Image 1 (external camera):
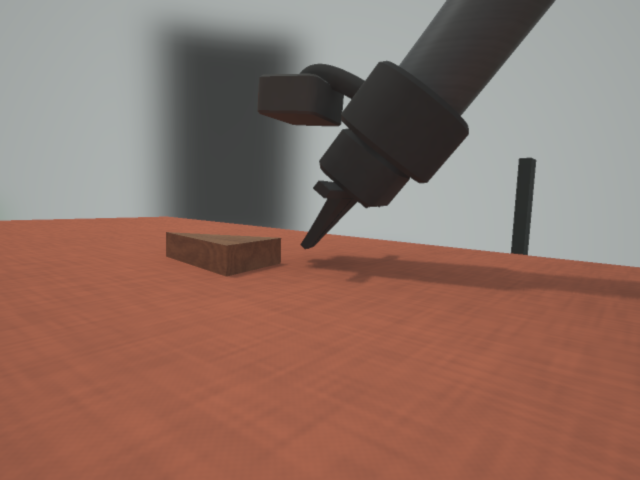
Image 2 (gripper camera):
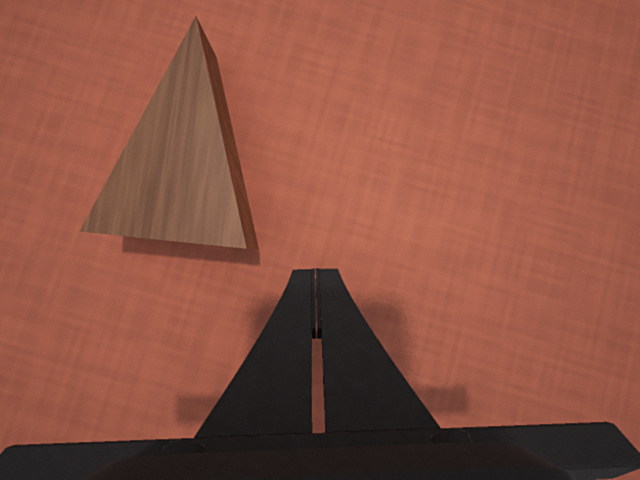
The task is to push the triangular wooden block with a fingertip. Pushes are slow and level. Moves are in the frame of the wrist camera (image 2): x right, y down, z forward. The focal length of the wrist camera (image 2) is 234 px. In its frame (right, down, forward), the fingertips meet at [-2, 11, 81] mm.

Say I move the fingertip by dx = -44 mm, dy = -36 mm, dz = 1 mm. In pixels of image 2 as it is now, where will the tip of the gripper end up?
[191, 171]

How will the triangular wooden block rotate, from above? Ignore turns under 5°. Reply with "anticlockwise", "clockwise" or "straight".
clockwise

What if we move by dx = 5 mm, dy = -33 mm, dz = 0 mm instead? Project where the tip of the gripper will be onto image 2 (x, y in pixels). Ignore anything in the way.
[329, 179]
